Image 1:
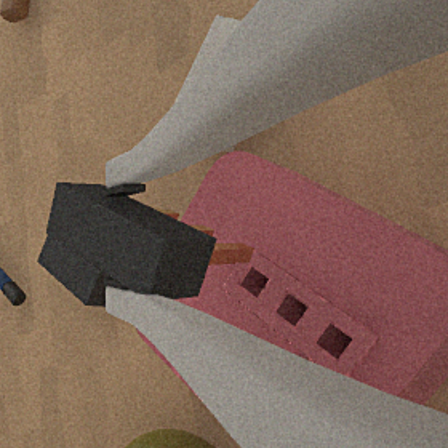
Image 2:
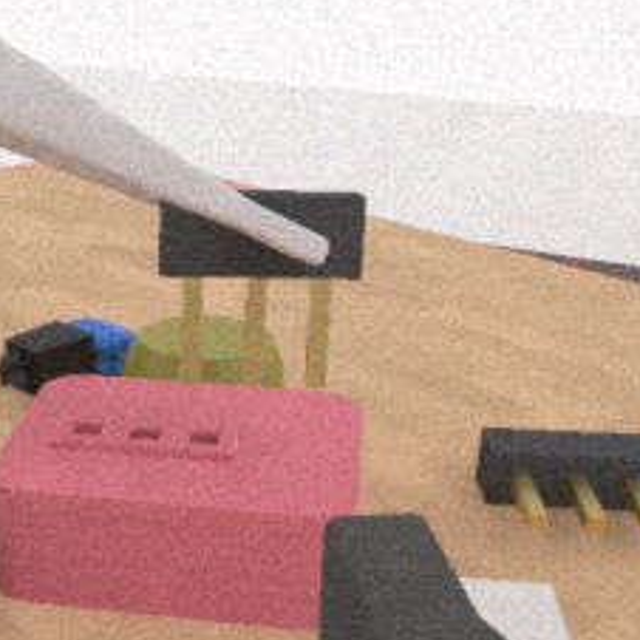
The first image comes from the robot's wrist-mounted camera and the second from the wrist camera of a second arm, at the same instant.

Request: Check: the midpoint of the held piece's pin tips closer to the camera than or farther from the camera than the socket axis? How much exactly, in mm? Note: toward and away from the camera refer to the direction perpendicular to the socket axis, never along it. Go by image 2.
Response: closer, 9.1 mm
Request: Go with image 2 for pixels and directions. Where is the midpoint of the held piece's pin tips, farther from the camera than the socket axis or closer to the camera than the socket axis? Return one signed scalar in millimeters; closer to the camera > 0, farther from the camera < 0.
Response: 9.1
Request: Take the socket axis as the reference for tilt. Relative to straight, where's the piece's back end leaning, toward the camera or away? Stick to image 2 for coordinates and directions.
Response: It's leaning away from the camera.
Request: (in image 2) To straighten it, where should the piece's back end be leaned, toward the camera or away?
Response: It should be leaned toward the camera.
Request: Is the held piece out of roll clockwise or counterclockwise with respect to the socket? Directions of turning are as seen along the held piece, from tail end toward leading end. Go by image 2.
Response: counterclockwise
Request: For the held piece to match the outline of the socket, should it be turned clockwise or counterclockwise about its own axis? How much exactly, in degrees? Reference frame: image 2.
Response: clockwise, 8.9°
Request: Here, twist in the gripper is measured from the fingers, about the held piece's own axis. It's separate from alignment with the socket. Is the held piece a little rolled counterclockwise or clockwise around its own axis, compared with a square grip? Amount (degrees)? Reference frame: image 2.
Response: clockwise, 21.9°
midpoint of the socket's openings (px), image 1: [290, 309]
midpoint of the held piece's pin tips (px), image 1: [206, 234]
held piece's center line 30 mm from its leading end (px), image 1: [118, 235]
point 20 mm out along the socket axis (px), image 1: [244, 305]
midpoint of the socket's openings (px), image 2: [145, 432]
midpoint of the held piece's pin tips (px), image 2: [252, 384]
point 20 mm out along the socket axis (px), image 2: [146, 339]
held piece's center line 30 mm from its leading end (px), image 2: [259, 226]
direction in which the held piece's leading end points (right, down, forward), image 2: [-0.01, 0.96, 0.27]
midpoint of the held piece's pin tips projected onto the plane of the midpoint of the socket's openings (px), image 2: [248, 453]
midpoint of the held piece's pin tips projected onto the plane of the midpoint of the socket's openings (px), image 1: [238, 241]
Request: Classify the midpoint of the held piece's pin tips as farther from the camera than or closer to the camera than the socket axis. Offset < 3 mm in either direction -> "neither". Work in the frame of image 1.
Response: farther
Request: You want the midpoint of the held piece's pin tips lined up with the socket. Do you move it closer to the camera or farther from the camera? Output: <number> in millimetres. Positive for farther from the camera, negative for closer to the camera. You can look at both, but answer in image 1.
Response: -16.8
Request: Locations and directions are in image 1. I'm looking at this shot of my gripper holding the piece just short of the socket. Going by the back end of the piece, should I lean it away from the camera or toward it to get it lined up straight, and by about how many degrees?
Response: Toward the camera, 2.6°
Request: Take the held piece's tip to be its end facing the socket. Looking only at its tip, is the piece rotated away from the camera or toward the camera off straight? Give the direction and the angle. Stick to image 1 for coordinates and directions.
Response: Toward the camera, 2.6°
